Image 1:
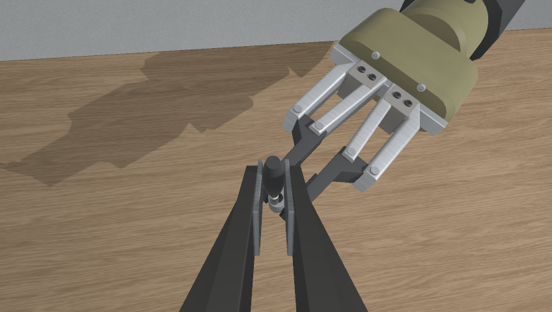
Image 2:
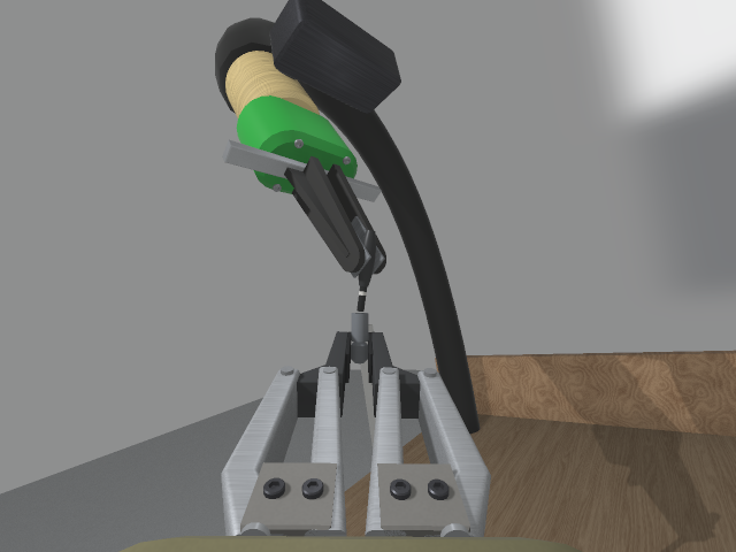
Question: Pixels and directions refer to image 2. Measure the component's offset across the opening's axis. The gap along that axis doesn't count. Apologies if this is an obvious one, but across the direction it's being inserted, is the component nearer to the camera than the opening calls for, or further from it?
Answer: further
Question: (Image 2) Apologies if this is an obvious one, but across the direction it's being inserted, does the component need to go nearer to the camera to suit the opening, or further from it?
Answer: nearer
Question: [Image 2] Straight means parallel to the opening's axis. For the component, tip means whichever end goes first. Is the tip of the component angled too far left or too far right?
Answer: Too far left
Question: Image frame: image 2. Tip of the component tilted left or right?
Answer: Left
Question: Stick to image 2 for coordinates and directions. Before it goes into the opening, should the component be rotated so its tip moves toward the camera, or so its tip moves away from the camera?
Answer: It should be rotated so its tip moves toward the camera.
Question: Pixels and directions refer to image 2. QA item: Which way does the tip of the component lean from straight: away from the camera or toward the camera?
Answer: The tip leans 6° away from the camera.
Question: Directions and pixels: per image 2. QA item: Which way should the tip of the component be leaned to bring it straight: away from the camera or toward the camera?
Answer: The tip should be leaned 6° toward the camera.
